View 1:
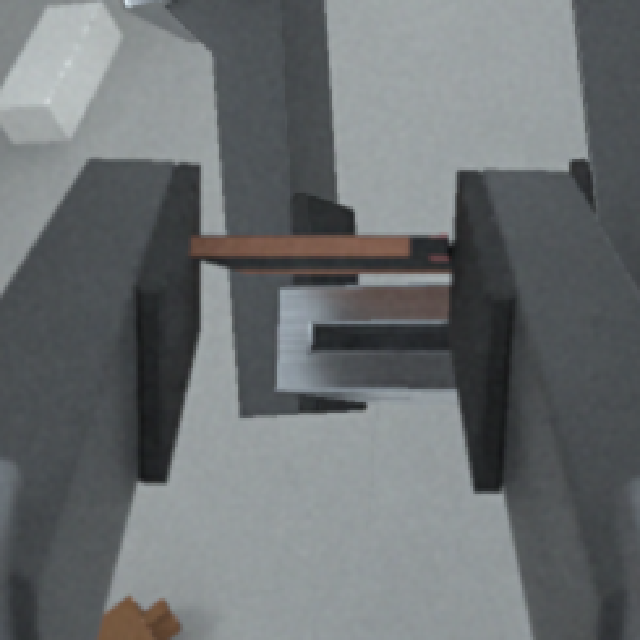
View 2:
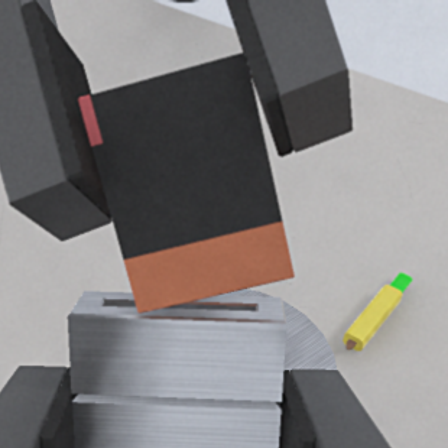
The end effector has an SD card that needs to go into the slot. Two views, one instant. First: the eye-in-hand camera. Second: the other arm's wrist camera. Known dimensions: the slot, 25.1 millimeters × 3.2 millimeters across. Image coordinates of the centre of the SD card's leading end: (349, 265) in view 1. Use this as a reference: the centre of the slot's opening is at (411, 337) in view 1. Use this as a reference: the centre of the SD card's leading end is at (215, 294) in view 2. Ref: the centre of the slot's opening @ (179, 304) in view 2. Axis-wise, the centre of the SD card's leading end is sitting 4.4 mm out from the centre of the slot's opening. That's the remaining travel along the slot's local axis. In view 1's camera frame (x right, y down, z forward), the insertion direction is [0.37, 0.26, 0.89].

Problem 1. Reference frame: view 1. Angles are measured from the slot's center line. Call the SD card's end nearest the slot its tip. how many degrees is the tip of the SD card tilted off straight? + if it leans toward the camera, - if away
-16°
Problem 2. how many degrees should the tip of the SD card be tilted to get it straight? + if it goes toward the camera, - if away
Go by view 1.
+16°
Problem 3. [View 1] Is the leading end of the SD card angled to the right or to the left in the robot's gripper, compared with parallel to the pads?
right
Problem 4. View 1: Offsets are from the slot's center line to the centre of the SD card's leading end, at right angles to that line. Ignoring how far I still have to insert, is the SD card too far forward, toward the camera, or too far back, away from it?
It's too far back.
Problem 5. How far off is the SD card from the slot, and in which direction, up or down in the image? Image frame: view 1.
5.5 mm up
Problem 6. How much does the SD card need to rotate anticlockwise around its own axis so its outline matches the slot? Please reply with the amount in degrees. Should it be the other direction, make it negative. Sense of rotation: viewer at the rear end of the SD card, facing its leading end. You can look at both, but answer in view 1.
0
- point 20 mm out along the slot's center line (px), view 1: (349, 319)
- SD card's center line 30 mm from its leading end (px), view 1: (318, 247)
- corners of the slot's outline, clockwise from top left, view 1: (310, 324), (519, 322), (519, 351), (310, 351)
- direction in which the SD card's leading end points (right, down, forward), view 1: [0.12, 0.19, 0.98]
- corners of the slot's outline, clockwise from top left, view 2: (104, 299), (256, 304), (256, 310), (101, 305)
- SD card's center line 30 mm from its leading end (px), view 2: (165, 90)
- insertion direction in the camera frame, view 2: [-0.01, 0.93, 0.37]
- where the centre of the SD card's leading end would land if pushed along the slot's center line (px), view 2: (215, 322)
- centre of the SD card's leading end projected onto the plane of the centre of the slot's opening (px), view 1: (363, 270)
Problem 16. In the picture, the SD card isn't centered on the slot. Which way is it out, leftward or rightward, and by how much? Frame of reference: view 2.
Rightward, 5.7 mm
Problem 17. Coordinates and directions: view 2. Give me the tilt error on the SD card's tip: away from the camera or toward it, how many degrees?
Toward the camera, 6°
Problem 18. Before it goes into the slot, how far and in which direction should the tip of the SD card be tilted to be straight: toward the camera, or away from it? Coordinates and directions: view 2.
6° away from the camera
